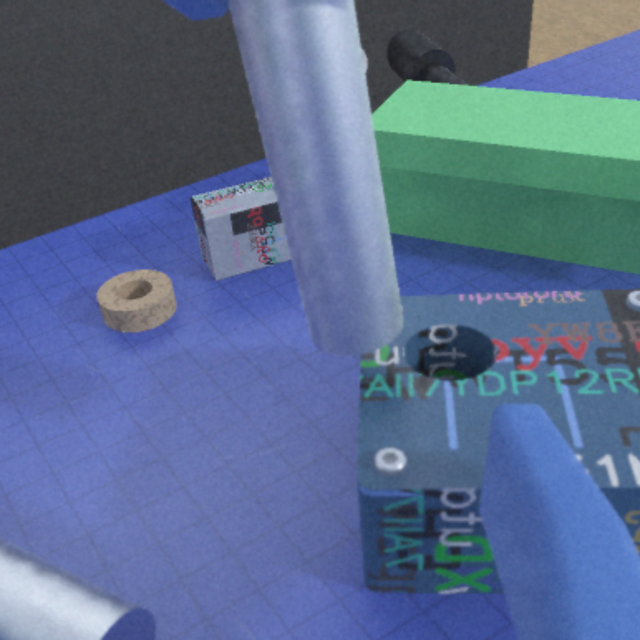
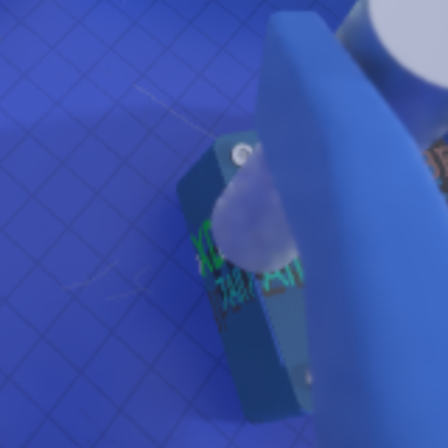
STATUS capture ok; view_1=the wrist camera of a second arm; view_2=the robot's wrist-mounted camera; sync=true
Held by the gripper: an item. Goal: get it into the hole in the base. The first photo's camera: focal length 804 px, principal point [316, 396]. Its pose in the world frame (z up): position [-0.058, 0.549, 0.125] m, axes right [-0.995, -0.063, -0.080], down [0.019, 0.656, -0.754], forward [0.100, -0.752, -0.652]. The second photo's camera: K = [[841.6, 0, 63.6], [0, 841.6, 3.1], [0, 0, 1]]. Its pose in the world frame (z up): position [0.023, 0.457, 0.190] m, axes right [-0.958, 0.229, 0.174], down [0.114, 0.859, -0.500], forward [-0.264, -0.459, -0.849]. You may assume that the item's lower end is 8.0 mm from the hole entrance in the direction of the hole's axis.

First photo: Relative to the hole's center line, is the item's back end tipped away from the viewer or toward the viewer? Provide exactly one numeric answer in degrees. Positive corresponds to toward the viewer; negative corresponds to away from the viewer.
-1.3

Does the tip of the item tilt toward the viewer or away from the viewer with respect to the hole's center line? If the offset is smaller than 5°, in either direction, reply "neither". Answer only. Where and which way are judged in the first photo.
neither

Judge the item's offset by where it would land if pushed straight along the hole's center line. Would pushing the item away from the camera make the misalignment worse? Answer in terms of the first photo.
No

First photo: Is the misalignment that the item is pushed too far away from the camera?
No

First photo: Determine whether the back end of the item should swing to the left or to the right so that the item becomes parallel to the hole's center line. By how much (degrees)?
Right, 6.7°

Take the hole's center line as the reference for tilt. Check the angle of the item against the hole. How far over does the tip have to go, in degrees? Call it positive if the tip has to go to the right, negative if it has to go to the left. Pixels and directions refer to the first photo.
-6.7°
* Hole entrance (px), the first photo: [449, 351]
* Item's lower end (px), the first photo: [356, 327]
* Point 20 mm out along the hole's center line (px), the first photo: [453, 262]
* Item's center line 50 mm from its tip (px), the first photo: [301, 52]
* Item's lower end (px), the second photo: [256, 227]
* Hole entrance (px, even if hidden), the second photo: [313, 211]
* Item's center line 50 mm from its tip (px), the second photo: [344, 130]
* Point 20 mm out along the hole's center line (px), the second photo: [359, 180]
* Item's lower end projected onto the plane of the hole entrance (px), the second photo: [241, 237]
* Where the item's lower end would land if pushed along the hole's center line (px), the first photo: [358, 360]
